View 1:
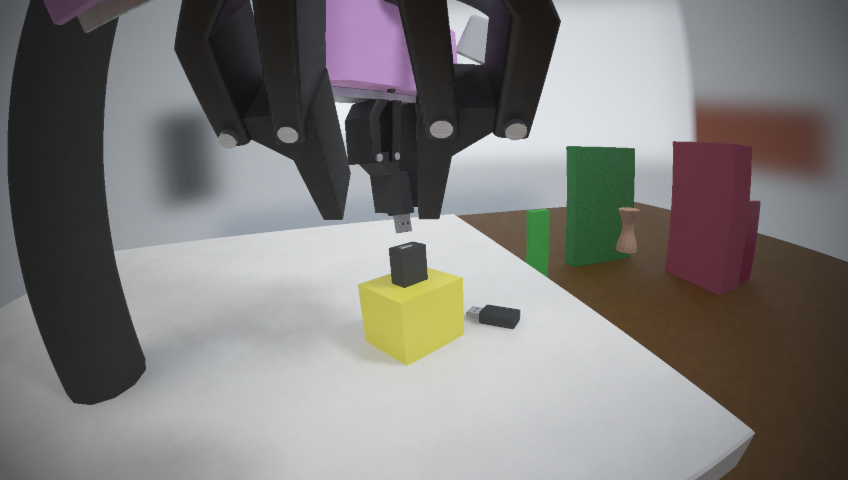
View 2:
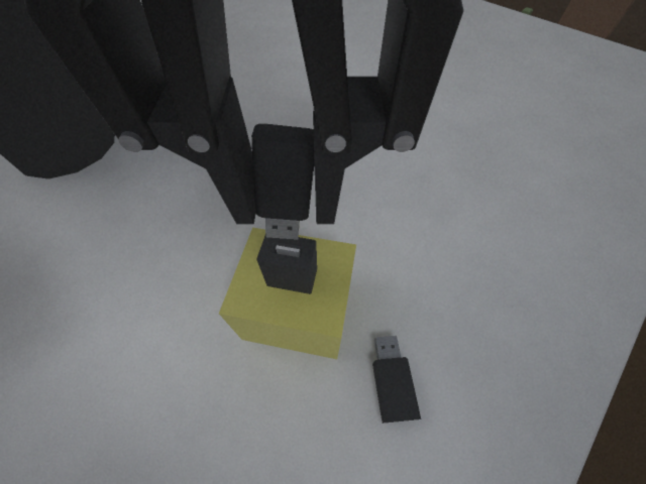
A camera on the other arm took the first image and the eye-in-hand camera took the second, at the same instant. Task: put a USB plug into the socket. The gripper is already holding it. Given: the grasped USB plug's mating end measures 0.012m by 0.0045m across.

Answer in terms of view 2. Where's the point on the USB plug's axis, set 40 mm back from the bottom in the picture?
(285, 134)
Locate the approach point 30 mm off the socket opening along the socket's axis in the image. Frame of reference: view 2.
(277, 201)
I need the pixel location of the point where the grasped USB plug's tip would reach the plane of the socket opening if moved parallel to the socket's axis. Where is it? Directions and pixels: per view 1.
(405, 246)
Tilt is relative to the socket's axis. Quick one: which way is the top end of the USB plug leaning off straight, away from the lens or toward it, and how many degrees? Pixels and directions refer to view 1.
Away from the lens, 13°
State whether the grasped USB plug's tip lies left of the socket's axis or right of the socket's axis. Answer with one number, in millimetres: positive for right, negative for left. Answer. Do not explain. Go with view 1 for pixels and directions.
-1
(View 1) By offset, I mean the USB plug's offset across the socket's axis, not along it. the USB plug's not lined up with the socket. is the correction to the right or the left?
to the right
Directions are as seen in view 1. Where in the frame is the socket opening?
(407, 245)
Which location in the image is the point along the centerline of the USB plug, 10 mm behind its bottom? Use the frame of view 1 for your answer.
(401, 217)
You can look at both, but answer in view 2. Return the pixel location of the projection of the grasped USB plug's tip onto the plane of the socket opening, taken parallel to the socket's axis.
(285, 247)
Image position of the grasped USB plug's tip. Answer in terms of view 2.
(282, 234)
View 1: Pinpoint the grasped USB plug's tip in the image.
(404, 232)
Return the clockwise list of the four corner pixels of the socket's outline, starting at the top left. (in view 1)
(397, 247), (411, 243), (416, 244), (402, 248)
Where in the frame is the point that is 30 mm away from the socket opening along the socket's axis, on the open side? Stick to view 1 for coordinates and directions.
(403, 201)
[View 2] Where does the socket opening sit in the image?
(286, 249)
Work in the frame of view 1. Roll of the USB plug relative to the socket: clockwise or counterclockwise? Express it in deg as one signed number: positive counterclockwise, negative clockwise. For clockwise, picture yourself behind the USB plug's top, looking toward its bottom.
+11
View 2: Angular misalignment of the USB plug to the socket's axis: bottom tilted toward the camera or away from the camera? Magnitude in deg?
toward, 10°
